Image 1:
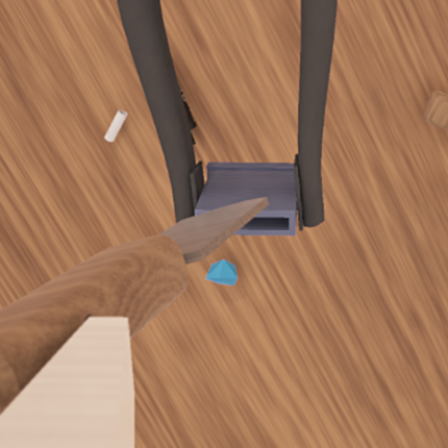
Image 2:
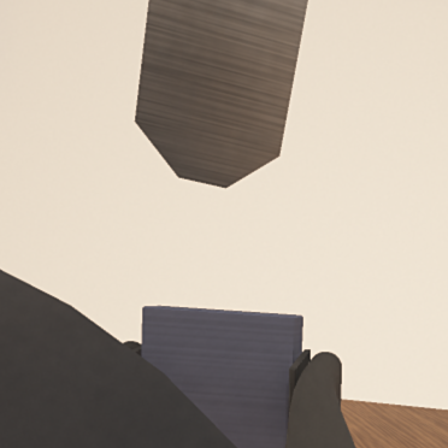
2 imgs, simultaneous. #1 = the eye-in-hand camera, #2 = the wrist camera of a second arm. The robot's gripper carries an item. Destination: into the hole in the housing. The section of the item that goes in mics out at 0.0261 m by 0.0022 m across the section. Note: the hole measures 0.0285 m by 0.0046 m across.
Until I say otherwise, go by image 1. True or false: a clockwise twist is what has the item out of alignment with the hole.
False
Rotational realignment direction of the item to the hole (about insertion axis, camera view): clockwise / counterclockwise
clockwise
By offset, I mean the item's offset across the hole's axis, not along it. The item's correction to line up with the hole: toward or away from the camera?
Away
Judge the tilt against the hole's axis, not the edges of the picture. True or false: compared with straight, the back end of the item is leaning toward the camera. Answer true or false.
true
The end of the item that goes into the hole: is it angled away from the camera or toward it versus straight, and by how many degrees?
Away from the camera, 7.5°
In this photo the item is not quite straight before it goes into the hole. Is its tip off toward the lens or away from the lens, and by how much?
Away from the lens, 7.5°
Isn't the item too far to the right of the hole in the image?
No
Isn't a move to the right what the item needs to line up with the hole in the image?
Yes
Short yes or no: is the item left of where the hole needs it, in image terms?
Yes
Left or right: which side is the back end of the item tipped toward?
Left
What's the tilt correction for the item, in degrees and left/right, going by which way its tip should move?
13.7° left
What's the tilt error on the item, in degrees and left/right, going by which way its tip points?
13.7° right
